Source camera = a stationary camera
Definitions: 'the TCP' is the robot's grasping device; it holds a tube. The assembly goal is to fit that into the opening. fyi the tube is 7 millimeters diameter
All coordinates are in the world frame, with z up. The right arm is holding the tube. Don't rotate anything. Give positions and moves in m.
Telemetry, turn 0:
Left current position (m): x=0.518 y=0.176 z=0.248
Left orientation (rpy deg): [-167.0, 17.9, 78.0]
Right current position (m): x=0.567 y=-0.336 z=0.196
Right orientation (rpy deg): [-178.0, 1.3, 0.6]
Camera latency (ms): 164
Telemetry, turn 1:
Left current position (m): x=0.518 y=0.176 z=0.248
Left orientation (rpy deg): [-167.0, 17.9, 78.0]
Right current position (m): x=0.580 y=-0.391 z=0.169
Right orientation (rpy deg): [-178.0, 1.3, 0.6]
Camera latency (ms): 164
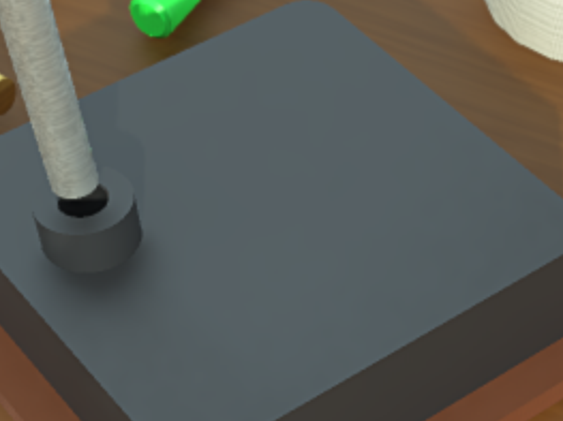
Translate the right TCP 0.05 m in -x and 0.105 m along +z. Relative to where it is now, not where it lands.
x=-0.050 y=0.000 z=0.105
